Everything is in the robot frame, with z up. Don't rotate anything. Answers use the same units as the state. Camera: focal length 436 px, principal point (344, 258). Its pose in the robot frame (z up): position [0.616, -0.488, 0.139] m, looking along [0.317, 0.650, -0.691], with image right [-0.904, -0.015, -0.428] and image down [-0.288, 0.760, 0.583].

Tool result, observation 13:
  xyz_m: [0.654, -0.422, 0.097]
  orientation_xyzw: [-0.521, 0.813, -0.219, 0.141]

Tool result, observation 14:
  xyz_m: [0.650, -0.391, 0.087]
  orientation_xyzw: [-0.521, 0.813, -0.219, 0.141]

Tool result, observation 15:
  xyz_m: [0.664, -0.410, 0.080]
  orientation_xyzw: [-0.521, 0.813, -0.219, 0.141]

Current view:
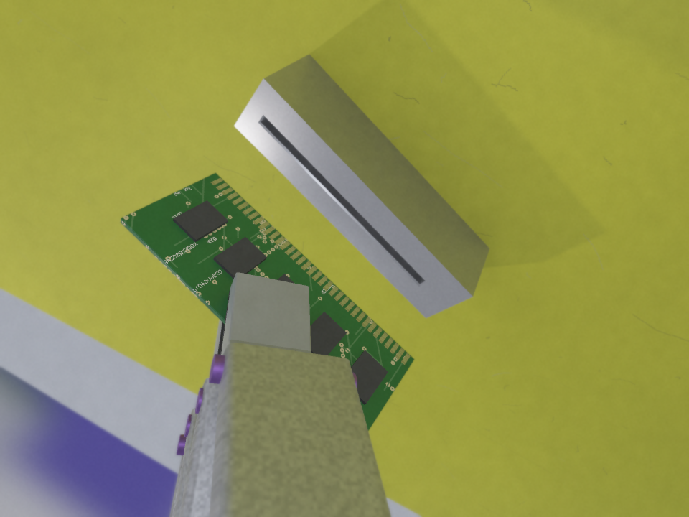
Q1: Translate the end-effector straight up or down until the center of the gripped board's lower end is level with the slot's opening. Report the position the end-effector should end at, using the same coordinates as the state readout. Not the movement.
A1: [0.664, -0.410, 0.047]
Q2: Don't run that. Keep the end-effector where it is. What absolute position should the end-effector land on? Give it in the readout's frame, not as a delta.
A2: [0.664, -0.410, 0.080]
